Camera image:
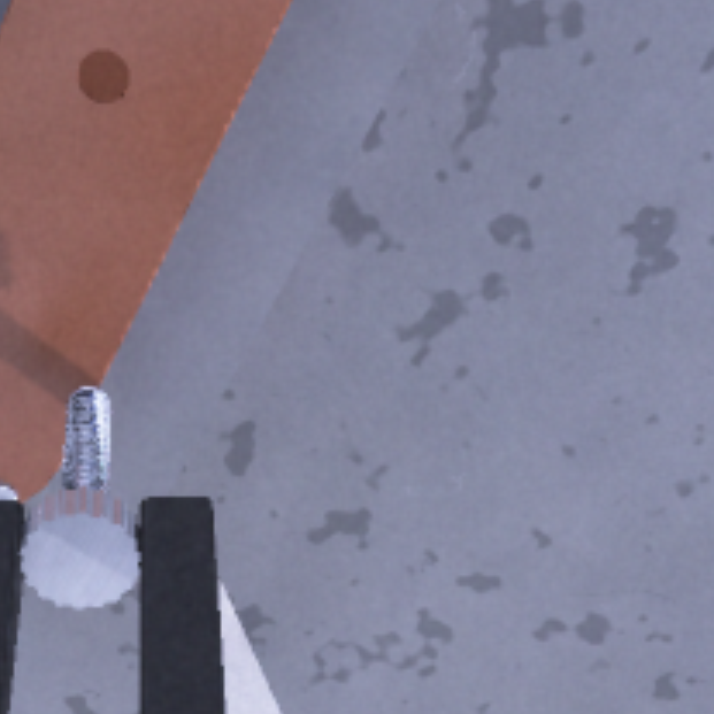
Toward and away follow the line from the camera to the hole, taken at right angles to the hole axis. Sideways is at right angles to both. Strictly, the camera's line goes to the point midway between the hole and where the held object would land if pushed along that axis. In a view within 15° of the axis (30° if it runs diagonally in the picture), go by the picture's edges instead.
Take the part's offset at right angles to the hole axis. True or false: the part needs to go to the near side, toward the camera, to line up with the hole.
True
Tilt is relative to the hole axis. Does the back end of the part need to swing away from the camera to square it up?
No
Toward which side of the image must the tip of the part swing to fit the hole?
Right
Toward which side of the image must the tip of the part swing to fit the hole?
Right
